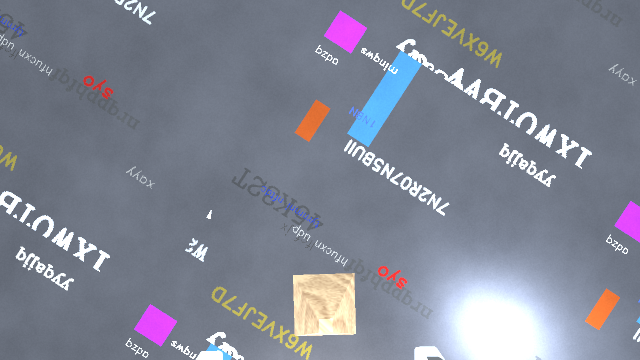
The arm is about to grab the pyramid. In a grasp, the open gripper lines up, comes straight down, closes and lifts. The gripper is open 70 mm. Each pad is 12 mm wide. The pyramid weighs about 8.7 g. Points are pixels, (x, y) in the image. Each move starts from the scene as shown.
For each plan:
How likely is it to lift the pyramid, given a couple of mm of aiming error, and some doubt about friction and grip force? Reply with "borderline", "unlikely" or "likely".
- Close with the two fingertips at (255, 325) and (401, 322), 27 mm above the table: likely
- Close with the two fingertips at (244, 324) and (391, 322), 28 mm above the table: borderline
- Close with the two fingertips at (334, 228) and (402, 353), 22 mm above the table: unlikely
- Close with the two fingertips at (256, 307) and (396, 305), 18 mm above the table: likely
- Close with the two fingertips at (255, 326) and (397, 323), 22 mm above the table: likely
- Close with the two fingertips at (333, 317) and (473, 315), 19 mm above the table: unlikely
